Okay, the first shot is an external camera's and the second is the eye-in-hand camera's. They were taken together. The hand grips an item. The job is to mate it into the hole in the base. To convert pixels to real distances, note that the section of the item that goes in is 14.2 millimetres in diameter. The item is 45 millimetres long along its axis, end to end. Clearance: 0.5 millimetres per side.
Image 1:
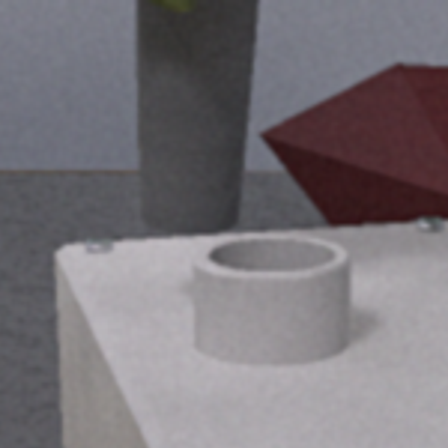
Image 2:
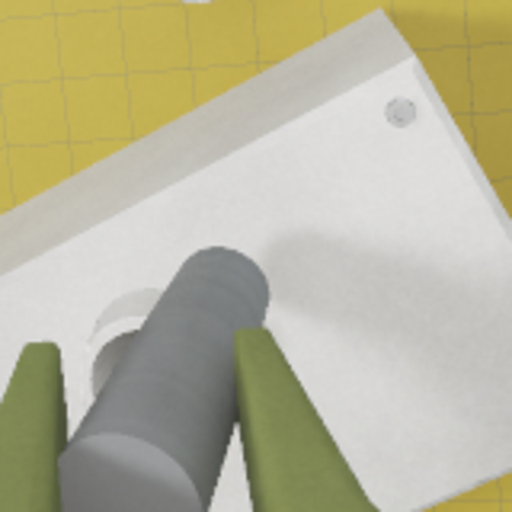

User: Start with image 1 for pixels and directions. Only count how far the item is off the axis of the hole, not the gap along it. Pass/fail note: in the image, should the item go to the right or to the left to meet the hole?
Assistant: To the right
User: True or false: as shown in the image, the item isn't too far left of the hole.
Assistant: False
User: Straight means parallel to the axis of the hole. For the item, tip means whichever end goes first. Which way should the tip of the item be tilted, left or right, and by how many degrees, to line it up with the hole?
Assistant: Right, 3 degrees
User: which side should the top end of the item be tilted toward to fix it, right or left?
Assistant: left
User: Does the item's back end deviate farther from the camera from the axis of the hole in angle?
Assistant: No
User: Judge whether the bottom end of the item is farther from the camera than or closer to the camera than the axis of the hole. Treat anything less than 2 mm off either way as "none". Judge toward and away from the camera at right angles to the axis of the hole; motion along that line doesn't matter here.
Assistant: Farther
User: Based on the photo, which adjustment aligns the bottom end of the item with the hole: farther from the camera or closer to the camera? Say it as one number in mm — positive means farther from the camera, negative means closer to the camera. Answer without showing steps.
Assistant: -14
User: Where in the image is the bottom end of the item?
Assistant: [189, 215]
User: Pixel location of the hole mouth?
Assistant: [271, 255]
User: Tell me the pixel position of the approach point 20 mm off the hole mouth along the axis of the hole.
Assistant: [271, 81]
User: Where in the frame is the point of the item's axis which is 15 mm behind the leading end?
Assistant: [193, 97]
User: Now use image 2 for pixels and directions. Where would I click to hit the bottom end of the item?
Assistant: [222, 290]
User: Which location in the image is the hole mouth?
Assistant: [145, 383]
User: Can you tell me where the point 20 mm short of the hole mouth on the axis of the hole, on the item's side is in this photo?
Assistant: [124, 458]
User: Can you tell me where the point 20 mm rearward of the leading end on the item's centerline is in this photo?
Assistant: [186, 369]
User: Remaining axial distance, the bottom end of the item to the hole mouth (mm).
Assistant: 1 mm
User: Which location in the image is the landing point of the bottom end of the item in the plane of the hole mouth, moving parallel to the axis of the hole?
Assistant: [223, 287]
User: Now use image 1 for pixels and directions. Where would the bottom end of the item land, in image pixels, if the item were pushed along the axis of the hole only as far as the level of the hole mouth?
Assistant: [189, 225]
